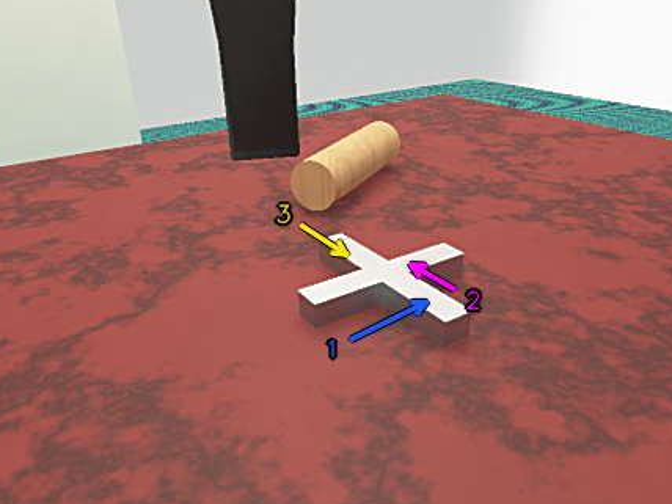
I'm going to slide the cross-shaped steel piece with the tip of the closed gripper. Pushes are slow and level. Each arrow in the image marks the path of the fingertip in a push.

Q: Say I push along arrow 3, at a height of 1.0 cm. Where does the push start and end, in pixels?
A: From (301, 225) to (346, 254)

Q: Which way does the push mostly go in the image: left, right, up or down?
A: right

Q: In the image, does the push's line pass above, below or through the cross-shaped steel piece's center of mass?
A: Through it

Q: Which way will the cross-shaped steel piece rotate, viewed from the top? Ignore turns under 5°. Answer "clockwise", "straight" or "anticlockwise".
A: straight
